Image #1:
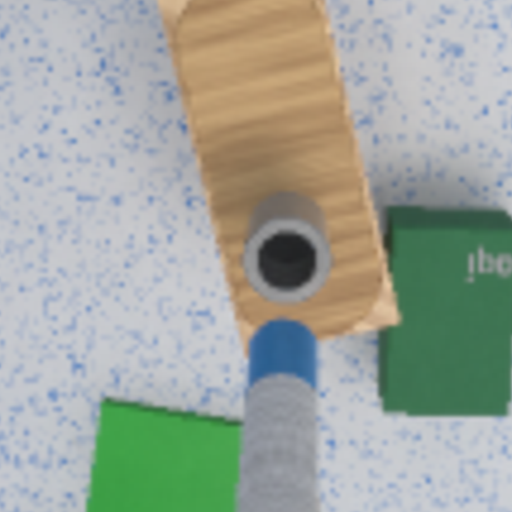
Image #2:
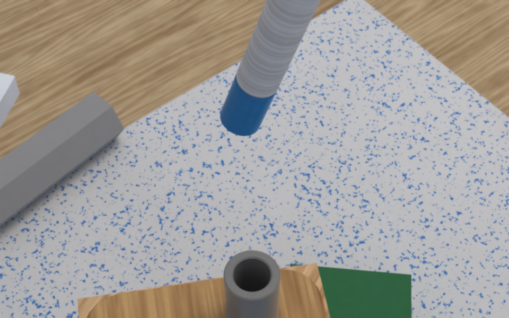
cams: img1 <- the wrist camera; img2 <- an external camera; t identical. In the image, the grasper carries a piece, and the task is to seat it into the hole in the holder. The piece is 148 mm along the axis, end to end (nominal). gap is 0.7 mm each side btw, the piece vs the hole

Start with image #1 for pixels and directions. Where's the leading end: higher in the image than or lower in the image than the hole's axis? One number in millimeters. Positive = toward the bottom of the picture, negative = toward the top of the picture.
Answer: -3
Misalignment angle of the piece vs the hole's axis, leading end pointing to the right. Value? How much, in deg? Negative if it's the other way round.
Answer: 1
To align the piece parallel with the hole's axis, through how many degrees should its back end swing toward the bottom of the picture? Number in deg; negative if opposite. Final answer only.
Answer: -16
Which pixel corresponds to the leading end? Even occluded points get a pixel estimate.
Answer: [283, 344]
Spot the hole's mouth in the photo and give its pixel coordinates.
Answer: [287, 261]
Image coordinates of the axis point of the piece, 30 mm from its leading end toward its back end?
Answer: [279, 476]
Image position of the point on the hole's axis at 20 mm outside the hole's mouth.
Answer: [286, 285]
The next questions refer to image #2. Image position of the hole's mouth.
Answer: [251, 274]
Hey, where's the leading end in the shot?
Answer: [239, 121]
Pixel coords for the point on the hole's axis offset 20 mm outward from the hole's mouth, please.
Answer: [252, 236]
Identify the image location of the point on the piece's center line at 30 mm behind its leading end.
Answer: [279, 31]
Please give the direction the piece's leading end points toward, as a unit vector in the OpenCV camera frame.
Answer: [-0.27, 0.55, 0.79]
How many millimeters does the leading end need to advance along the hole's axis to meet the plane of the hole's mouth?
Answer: 68 mm
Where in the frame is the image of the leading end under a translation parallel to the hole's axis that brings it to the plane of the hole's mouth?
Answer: [241, 273]
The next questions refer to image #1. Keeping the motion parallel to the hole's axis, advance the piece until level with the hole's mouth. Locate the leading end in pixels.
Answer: [287, 245]
